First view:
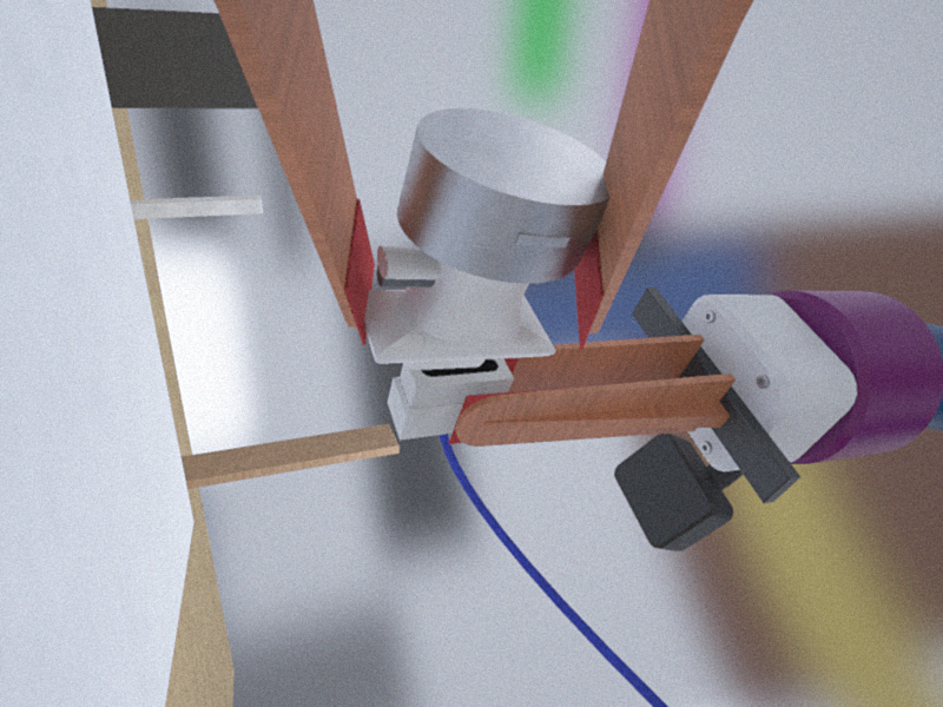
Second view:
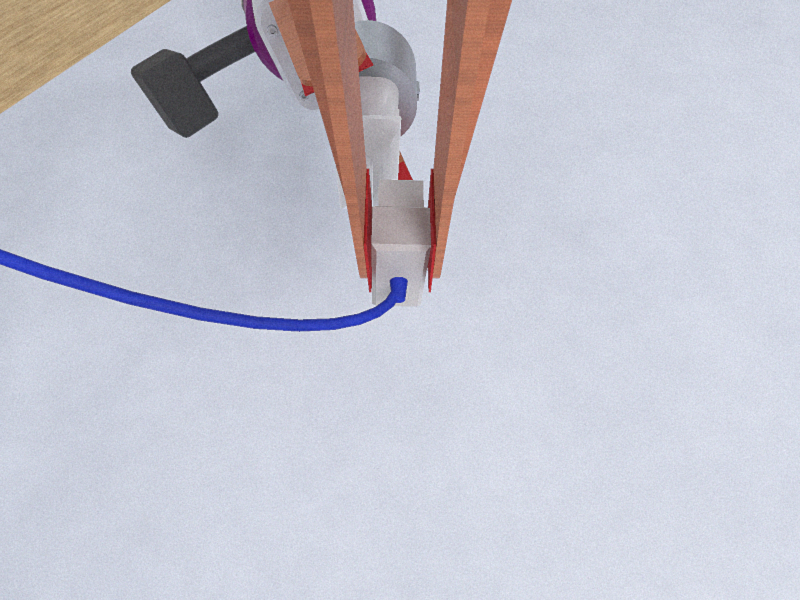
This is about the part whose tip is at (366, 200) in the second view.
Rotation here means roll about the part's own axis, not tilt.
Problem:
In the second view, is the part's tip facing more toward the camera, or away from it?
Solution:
Toward
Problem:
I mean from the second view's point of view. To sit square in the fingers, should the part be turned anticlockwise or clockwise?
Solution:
Anticlockwise
